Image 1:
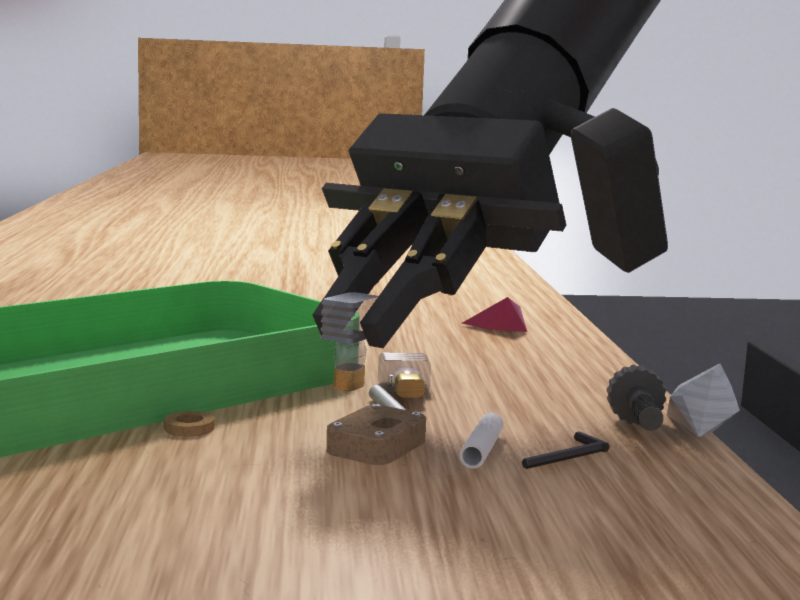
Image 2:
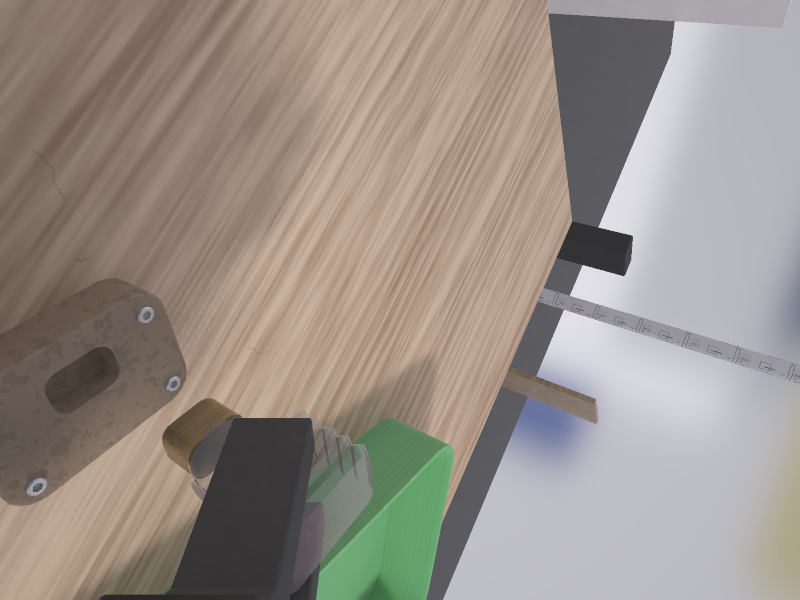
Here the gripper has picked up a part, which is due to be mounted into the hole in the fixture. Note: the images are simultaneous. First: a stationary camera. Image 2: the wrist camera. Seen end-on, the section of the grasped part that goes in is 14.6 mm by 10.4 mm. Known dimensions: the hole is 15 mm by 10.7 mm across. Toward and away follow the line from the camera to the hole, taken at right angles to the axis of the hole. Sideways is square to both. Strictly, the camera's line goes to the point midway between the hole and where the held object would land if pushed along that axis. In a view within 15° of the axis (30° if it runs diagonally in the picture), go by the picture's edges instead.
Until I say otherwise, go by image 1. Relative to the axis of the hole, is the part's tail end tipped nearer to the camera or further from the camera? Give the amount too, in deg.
Further, 2°
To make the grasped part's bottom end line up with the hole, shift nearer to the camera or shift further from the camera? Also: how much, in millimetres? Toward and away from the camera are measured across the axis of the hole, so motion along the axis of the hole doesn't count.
Further, 1 mm
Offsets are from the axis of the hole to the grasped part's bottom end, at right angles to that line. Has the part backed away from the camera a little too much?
No
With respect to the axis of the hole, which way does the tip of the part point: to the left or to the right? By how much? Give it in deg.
0°
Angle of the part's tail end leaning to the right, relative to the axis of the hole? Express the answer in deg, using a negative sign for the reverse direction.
0
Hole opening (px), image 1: (386, 422)
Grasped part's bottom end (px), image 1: (348, 387)
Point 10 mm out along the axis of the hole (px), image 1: (386, 401)
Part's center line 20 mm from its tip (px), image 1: (350, 344)
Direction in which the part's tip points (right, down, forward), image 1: [-0.04, 0.98, 0.17]
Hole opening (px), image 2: (84, 379)
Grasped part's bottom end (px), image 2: (191, 427)
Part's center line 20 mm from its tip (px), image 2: (252, 469)
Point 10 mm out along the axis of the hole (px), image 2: (112, 397)
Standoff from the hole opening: 17 mm
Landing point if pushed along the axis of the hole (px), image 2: (144, 399)
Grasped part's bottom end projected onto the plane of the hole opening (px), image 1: (347, 422)
